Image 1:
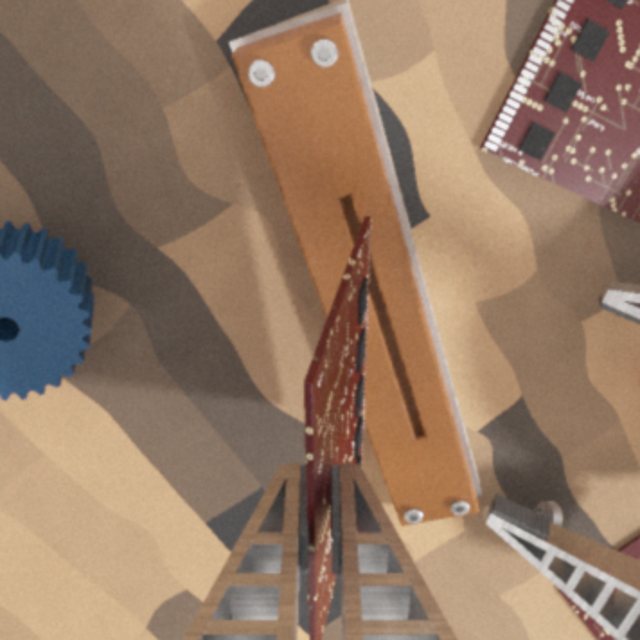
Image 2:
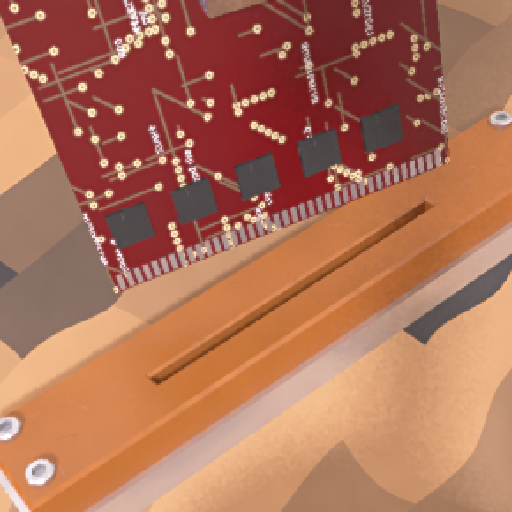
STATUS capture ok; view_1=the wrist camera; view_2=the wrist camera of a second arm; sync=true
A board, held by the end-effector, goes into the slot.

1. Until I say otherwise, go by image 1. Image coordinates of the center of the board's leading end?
(363, 352)

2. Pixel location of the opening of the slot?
(386, 329)

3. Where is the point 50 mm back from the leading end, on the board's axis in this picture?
(326, 488)

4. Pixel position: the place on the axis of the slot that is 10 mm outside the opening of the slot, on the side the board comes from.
(386, 349)

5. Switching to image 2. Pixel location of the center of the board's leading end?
(284, 226)

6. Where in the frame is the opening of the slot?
(300, 284)

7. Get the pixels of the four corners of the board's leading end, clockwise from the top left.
(122, 287), (439, 163), (442, 166), (123, 291)

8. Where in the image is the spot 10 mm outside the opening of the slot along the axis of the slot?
(295, 249)

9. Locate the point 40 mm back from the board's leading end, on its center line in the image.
(239, 40)

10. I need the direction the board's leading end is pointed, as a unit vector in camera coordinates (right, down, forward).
[0.25, 0.72, 0.65]

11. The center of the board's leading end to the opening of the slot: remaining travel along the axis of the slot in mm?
12.2 mm

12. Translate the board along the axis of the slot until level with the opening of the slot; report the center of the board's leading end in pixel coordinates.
(290, 269)

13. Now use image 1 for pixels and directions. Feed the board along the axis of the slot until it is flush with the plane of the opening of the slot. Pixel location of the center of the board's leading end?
(363, 328)

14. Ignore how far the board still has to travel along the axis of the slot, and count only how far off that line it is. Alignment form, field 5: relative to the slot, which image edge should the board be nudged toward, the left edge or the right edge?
Right edge

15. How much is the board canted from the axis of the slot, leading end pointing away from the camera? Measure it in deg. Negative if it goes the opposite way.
-2

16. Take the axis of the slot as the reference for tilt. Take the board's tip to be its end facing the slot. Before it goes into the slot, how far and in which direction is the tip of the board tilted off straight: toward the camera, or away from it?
2° toward the camera

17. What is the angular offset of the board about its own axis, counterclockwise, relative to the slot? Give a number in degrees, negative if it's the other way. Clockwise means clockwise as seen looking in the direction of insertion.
-18

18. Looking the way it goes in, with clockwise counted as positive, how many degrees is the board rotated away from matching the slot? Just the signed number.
+18

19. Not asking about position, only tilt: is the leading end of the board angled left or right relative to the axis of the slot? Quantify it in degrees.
Right, 9°

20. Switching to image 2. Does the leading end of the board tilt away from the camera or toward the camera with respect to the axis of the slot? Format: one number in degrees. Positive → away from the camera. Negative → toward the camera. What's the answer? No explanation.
-8

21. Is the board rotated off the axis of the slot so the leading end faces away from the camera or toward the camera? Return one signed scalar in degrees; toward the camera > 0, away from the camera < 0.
+8
